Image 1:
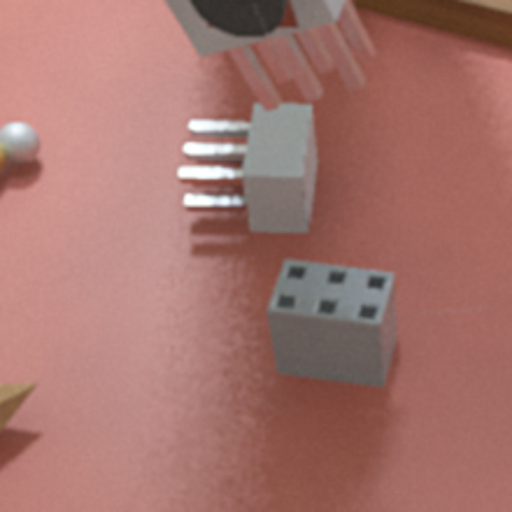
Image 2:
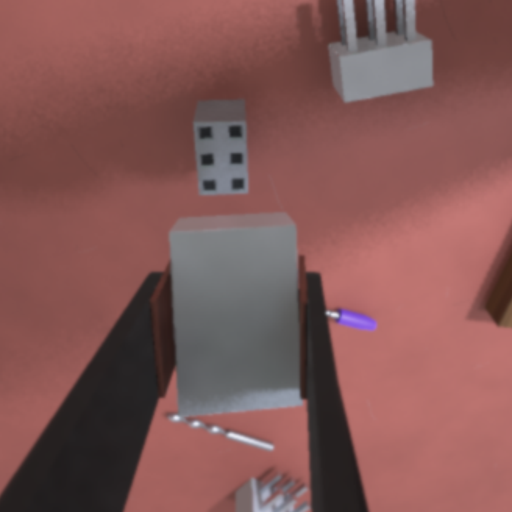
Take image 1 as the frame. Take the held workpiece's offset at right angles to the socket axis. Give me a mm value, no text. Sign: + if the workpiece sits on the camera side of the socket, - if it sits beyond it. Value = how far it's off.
-4.7
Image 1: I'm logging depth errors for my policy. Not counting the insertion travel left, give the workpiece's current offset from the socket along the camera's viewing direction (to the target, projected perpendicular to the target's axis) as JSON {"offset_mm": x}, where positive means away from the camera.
{"offset_mm": 4.7}
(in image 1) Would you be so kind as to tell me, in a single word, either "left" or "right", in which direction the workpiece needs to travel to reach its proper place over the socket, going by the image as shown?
left
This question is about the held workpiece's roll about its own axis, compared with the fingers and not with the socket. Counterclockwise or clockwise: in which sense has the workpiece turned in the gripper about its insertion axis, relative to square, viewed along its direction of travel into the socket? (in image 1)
Counterclockwise
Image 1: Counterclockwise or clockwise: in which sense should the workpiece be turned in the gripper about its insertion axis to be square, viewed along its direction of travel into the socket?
Clockwise
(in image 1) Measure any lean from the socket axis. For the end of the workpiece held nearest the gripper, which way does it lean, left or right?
left
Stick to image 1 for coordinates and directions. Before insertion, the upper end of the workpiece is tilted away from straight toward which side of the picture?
Left
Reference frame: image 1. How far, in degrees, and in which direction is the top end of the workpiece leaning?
22° to the left
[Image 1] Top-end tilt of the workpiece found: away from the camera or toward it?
The top end is tilted 8° away from the camera.
